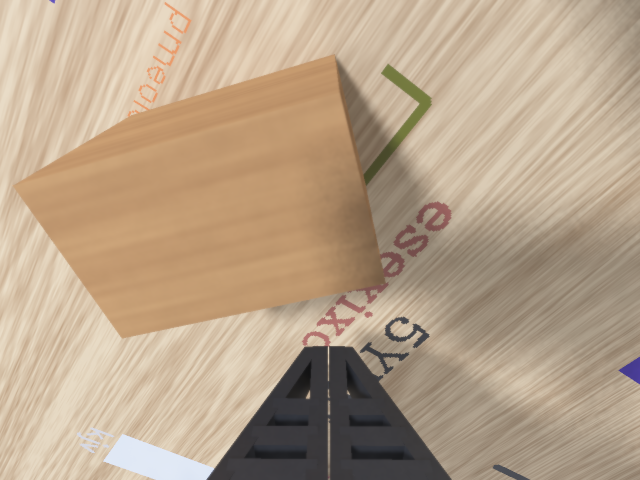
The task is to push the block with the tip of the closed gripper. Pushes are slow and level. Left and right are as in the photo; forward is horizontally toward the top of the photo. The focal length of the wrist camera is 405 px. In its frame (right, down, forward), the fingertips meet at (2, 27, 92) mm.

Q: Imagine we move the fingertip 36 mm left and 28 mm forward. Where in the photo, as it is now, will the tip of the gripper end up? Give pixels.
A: (144, 251)

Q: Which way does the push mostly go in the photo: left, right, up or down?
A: left

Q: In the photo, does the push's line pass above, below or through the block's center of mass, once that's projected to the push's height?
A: Below it

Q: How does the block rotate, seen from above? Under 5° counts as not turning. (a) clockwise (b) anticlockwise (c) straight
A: a
